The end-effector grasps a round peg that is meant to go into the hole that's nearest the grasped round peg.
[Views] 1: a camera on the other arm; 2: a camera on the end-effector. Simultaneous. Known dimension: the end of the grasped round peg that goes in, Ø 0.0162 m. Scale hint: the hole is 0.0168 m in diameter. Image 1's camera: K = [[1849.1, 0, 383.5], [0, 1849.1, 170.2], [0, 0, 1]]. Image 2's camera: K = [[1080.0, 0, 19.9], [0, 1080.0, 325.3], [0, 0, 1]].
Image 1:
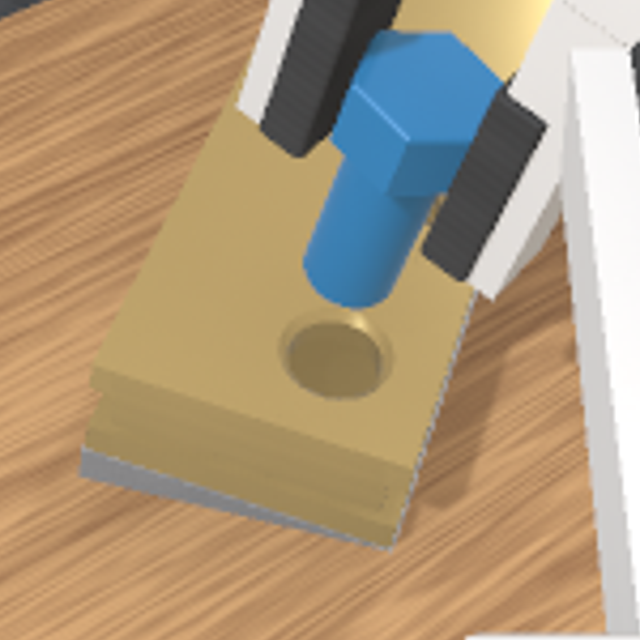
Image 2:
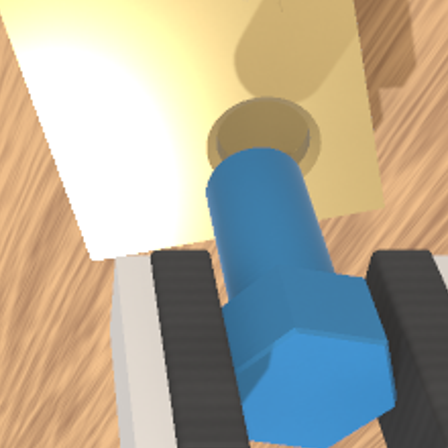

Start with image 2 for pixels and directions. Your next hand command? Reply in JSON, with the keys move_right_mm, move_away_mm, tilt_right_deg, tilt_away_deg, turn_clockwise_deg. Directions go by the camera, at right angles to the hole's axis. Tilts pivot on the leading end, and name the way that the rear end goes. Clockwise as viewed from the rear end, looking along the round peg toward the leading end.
{"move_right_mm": 1.9, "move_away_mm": 3.4, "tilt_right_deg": -8, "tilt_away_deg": -1, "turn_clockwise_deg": 0}
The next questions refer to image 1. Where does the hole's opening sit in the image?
(336, 352)
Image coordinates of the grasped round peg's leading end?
(349, 268)
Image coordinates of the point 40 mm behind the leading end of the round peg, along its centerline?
(415, 118)
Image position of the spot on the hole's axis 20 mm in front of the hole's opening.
(353, 278)
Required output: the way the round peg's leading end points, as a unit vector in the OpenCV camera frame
[-0.27, 0.61, 0.74]
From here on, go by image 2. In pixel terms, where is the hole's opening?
(263, 146)
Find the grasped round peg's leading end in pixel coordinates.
(254, 188)
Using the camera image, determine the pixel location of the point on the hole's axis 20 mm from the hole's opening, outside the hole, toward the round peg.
(266, 211)
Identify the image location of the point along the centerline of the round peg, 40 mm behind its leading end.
(299, 352)
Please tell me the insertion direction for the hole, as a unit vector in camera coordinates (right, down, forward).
[0.14, -0.67, 0.73]
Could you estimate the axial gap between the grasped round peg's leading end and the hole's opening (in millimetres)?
18 mm
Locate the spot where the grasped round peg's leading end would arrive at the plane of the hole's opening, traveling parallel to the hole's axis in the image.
(251, 131)
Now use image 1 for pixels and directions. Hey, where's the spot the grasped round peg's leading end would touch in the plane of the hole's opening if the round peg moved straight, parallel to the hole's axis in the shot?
(335, 335)
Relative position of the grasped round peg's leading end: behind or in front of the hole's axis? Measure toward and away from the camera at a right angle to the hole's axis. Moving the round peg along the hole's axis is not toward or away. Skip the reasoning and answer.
behind
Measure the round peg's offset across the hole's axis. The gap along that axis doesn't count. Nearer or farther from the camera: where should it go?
nearer
